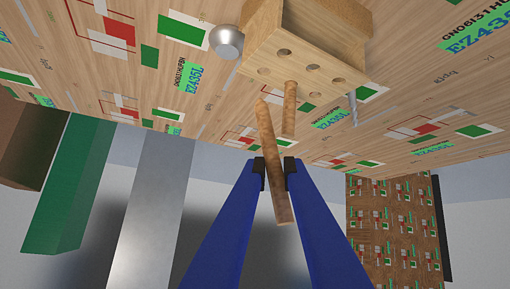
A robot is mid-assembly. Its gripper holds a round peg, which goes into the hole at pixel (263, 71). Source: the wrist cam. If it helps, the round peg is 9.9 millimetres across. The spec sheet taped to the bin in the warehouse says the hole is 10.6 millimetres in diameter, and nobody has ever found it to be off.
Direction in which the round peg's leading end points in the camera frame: [-0.16, -0.88, 0.44]
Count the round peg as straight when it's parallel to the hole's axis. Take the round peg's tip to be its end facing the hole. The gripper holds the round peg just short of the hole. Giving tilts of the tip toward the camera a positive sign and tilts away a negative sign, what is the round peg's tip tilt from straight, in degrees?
-7°
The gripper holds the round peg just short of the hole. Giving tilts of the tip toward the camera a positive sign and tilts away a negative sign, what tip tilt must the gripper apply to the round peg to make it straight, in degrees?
+7°
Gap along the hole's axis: 30 mm
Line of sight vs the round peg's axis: 55°
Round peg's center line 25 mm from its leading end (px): (266, 131)
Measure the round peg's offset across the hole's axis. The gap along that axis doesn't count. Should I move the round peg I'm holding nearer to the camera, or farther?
I should move it farther.
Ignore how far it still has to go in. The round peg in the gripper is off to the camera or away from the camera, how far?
To the camera, 10 mm.
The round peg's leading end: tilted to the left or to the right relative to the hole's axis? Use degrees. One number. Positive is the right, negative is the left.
-15
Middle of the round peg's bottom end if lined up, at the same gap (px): (260, 106)
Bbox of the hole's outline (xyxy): [257, 67, 270, 75]
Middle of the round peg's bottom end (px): (259, 99)
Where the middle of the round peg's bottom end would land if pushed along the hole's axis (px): (263, 63)
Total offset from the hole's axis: 10 mm
